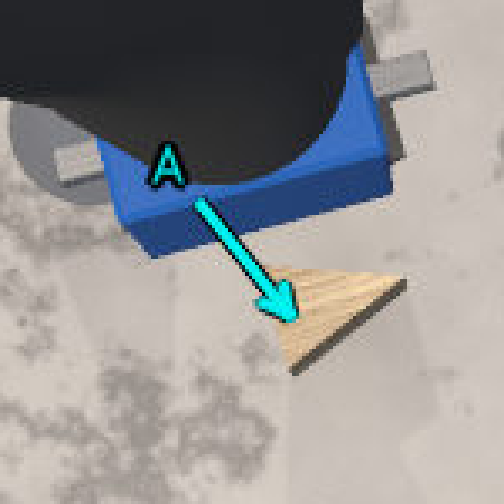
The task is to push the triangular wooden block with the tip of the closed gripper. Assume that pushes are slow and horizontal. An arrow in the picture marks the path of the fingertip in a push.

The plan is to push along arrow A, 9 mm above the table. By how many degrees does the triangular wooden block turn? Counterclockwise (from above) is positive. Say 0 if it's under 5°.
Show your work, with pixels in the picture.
The push goes from (200, 204) to (290, 315).
In the picture, it goes mostly down.
The center of mass is at (319, 309).
The push's line passes left of the center of mass.
Pushing down, left of the center of mass, turns it counterclockwise.
Answer: 42
